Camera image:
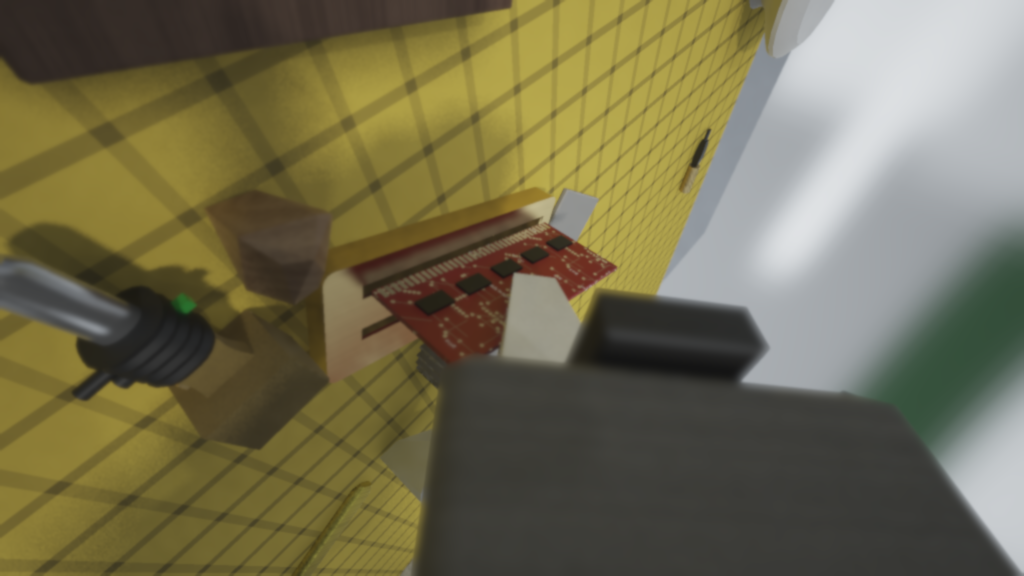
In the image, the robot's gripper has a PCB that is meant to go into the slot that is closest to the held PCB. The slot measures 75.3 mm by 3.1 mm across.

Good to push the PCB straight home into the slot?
Yes. It's lined up and straight, so guide it straight in.

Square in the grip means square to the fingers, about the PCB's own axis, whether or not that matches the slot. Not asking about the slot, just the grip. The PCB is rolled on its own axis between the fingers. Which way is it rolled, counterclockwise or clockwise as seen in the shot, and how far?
Clockwise, 6°
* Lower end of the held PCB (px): (474, 251)
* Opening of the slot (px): (470, 249)
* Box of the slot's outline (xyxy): [365, 217, 541, 296]
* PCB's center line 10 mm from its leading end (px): (497, 268)
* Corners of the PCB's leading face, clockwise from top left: (376, 288), (542, 222), (540, 226), (376, 293)
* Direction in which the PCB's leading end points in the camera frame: [-0.74, -0.53, 0.41]
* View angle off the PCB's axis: 58 degrees
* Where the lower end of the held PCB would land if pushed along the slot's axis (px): (471, 249)
